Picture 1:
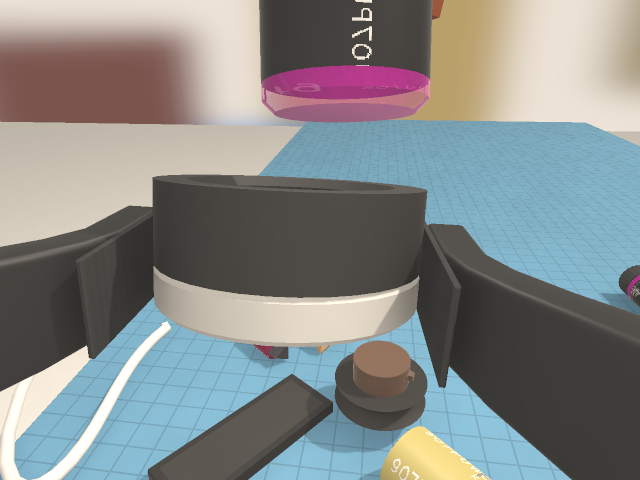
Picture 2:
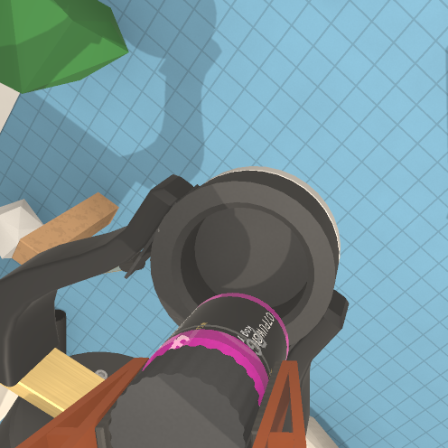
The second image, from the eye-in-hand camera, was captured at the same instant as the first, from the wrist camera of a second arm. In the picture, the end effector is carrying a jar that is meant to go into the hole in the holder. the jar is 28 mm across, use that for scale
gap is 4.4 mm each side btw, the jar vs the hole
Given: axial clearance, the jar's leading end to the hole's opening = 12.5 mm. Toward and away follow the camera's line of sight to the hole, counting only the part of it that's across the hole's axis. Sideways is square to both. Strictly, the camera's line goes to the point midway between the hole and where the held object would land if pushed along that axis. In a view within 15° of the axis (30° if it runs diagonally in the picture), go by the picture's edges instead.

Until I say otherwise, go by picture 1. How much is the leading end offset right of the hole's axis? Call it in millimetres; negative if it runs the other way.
9
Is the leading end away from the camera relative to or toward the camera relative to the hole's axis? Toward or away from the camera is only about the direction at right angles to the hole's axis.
Toward
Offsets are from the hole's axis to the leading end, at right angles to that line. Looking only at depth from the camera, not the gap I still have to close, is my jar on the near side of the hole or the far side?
It's on the near side.
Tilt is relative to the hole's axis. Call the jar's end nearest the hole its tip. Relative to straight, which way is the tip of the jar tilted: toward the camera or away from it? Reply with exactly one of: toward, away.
toward
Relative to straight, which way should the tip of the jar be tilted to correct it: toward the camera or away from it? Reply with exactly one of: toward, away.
away
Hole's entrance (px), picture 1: [292, 182]
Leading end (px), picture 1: [344, 114]
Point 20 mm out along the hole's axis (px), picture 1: [296, 77]
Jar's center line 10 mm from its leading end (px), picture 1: [344, 52]
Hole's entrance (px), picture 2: [242, 272]
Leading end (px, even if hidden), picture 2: [238, 339]
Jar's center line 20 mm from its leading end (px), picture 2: [215, 375]
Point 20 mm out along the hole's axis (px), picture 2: [223, 301]
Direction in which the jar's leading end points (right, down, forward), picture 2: [0.04, -0.22, 0.98]
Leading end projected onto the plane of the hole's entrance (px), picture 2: [249, 318]
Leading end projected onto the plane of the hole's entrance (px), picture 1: [340, 187]
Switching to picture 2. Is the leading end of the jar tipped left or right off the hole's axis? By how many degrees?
3.0° right
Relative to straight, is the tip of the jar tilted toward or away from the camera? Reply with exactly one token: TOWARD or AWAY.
AWAY
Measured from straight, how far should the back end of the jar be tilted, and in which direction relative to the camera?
2.2°, away from the camera
